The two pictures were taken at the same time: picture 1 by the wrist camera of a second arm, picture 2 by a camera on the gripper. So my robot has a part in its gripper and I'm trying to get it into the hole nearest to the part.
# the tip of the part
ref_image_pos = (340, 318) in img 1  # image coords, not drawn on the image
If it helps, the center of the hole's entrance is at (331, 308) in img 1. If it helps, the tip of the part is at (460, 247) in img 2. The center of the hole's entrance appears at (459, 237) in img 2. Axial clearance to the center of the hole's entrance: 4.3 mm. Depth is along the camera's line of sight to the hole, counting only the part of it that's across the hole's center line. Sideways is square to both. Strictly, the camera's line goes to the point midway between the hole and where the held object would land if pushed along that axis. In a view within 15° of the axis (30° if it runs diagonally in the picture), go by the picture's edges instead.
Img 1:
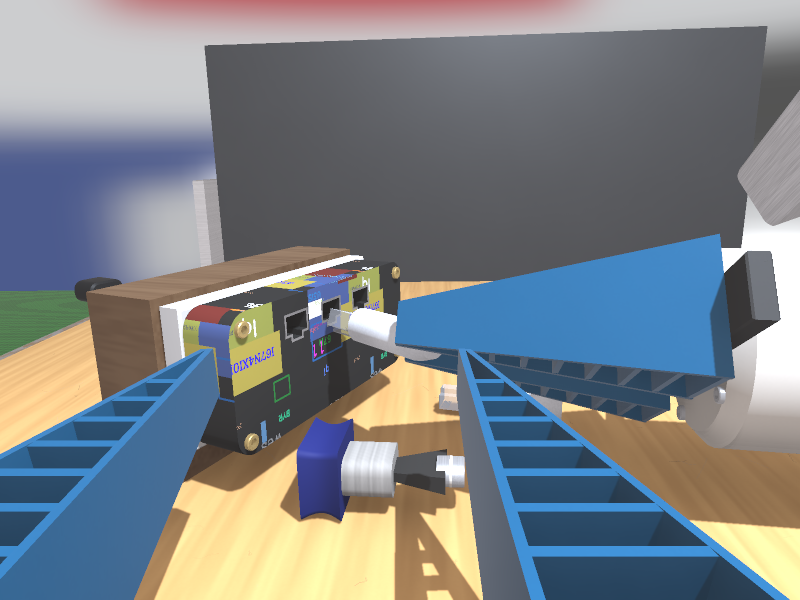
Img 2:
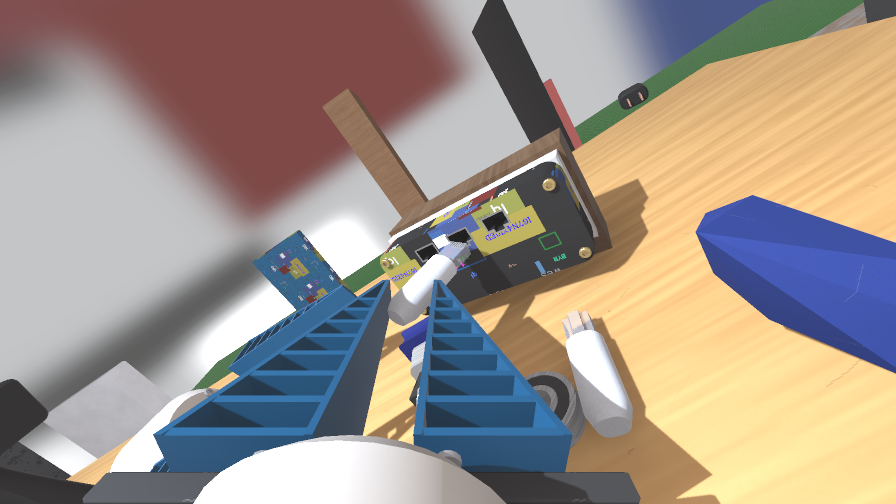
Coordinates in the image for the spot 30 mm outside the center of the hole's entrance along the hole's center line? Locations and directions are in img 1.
(397, 316)

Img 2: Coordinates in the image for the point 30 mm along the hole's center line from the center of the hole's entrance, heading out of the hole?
(443, 268)

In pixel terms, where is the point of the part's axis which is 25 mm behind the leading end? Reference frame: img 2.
(433, 276)

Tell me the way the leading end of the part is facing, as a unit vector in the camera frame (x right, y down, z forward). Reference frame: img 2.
[0.56, -0.59, 0.58]

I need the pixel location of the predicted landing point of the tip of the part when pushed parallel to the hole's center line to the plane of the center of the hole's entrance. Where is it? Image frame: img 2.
(462, 243)

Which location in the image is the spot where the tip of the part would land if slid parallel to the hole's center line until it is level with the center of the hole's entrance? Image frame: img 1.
(331, 317)

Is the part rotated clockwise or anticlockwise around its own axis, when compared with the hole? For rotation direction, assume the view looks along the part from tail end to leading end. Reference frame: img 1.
clockwise

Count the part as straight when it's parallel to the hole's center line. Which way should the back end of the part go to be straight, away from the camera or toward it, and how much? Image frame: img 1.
Away from the camera, 21.1 degrees.

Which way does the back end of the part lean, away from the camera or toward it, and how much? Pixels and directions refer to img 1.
Toward the camera, 21.1 degrees.

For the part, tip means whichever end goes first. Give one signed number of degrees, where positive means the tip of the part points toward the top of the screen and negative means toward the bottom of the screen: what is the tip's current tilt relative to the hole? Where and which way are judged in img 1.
5.3

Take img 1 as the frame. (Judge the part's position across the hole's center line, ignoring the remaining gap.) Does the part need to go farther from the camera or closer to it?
Closer to the camera, by 0.9 mm.

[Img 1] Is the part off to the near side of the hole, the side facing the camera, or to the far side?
far

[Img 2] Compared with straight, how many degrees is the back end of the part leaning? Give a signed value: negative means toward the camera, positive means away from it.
+17.6°

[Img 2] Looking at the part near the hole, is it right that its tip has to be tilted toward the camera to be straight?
No
